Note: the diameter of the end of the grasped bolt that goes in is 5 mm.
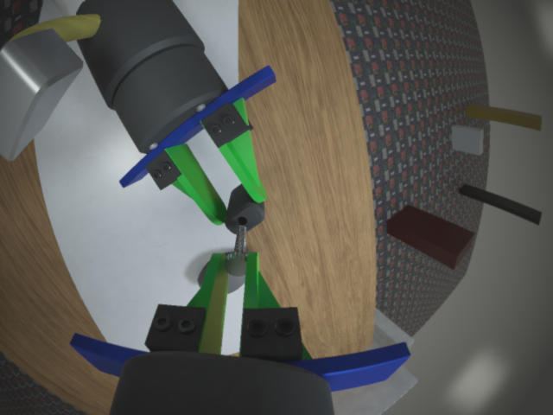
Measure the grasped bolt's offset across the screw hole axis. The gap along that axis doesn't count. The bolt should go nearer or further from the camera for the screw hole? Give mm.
Nearer, 2.8 mm.
